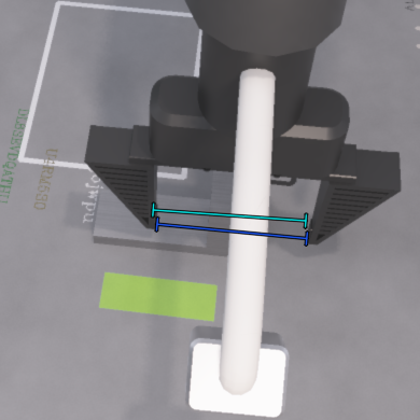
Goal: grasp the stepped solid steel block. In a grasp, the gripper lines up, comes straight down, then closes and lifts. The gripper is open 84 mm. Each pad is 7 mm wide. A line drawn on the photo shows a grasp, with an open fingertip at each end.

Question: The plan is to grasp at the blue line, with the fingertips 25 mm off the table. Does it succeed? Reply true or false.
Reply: true
